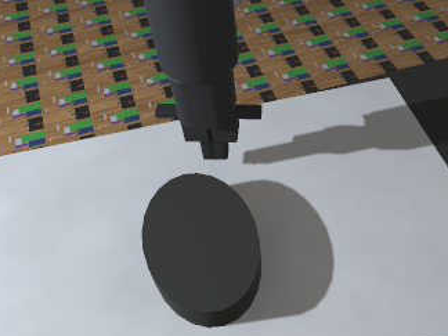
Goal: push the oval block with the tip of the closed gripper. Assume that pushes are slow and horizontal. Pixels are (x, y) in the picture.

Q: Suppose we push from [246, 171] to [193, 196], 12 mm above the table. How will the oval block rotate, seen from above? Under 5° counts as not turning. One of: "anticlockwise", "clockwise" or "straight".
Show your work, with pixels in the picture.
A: In the picture, it goes mostly left.
The center of mass is at [202, 244].
The push's line passes above the center of mass.
Pushing left, above the center of mass, turns it counterclockwise.
Answer: anticlockwise
